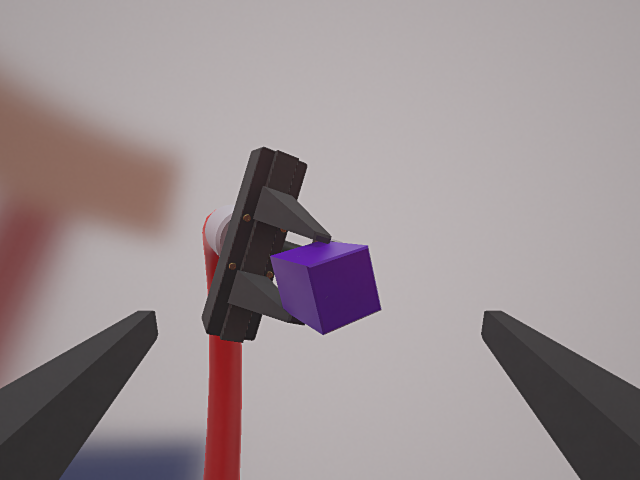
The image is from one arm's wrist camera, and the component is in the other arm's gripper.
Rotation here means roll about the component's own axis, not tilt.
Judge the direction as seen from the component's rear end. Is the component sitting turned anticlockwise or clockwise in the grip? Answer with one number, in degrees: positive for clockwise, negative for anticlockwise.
+30

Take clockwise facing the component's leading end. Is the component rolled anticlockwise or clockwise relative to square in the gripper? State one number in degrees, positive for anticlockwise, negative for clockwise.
+30
